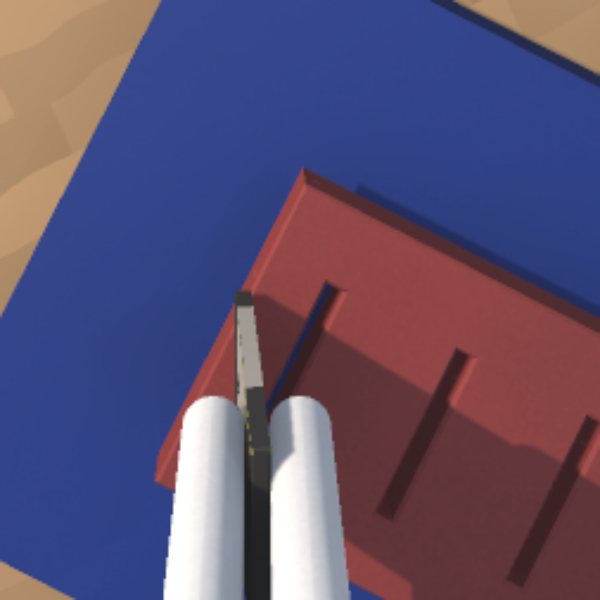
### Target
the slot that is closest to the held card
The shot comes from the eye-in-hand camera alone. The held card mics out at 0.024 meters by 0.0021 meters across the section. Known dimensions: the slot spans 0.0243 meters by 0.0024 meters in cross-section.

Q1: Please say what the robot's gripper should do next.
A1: Tilt the held card's back end 4.0° to the left and 2.6° toward the viewer, pivoting on its leading end. Twist it 26.9° clockwise, as seen from its back end. Move the held card 6.8 mm to the right and 0.6 mm toward the viewer. Then slide it straight in.

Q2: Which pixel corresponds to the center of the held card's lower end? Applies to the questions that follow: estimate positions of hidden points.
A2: x=243, y=378

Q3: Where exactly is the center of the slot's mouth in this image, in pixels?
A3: x=294, y=370

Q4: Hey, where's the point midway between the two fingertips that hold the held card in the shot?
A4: x=256, y=492

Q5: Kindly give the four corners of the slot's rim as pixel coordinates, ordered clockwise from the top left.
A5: x=327, y=284, x=343, y=292, x=261, y=456, x=244, y=448

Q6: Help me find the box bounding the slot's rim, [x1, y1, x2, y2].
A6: [244, 284, 343, 456]

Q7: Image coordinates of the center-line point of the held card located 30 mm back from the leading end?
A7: x=259, y=547

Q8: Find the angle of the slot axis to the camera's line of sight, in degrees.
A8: 28.5°

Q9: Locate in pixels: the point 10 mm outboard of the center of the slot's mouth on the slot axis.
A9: x=296, y=414

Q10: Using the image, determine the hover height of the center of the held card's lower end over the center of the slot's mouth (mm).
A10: 0.7 mm

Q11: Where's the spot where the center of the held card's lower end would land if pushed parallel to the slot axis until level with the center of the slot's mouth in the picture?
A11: x=243, y=375

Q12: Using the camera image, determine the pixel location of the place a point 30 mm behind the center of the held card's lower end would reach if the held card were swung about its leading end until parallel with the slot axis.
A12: x=239, y=536
